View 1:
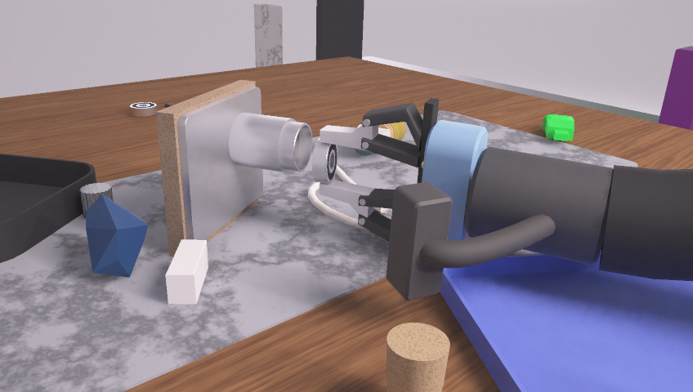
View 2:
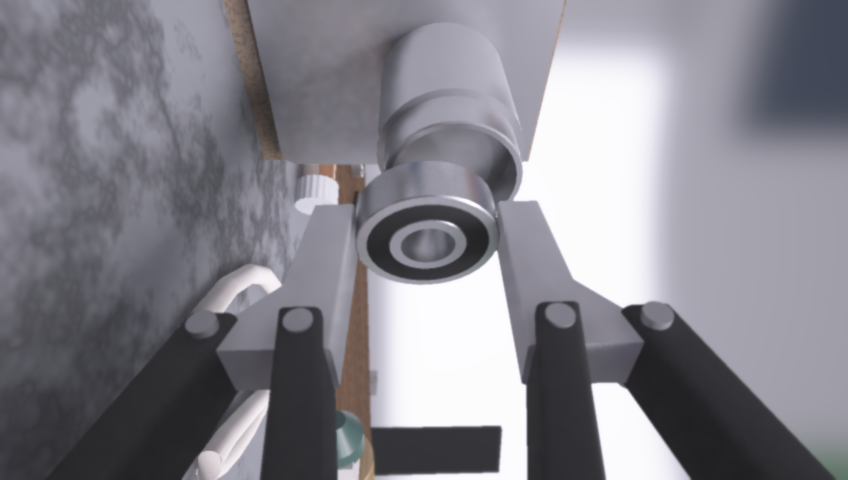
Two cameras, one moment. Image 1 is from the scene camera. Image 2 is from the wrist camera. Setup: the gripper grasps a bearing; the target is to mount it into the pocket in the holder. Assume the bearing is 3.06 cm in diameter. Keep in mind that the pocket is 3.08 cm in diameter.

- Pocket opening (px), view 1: (303, 147)
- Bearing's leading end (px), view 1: (318, 160)
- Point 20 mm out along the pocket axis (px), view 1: (330, 151)
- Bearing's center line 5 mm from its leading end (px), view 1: (325, 160)
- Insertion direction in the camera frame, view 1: [-0.95, -0.15, 0.29]
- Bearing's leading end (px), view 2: (425, 212)
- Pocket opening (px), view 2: (453, 182)
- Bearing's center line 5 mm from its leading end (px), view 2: (426, 229)
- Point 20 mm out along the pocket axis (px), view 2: (460, 242)
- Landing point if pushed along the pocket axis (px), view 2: (423, 179)
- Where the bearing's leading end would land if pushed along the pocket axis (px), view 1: (302, 157)
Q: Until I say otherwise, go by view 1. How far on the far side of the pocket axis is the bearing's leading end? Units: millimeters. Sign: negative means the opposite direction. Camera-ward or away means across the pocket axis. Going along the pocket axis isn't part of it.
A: 1.6
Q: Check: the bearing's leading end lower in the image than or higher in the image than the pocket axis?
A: Lower
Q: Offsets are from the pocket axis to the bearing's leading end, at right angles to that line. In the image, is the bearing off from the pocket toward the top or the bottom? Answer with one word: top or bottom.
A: bottom
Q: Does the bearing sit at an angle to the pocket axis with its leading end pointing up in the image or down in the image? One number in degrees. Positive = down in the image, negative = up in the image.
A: 3
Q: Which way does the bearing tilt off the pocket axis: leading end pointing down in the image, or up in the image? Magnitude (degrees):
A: 3 degrees down
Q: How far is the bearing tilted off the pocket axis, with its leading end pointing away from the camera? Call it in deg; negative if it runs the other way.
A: -4
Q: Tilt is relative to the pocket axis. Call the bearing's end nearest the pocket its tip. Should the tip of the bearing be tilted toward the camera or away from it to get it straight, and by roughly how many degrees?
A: Away from the camera, 4°
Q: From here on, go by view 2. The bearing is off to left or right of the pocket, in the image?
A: Left
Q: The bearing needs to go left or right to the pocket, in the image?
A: Right
